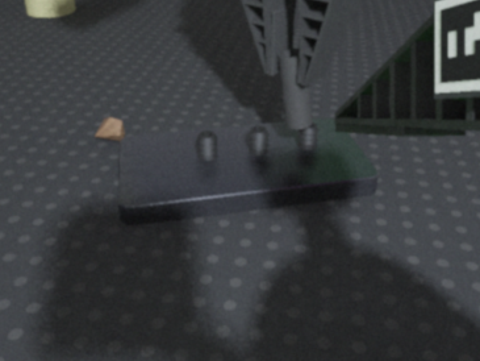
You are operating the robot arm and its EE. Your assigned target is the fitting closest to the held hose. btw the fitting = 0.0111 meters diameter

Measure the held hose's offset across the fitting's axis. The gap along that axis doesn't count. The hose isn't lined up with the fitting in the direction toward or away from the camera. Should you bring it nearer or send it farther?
Farther
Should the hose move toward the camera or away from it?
away
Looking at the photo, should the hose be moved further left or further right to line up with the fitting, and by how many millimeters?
Further right, 5.1 mm
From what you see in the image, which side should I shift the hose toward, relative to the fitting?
The right
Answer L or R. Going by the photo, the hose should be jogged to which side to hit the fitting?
R
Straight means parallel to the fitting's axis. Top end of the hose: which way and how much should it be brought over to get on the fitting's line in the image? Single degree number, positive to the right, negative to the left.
8°
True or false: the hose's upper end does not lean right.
true
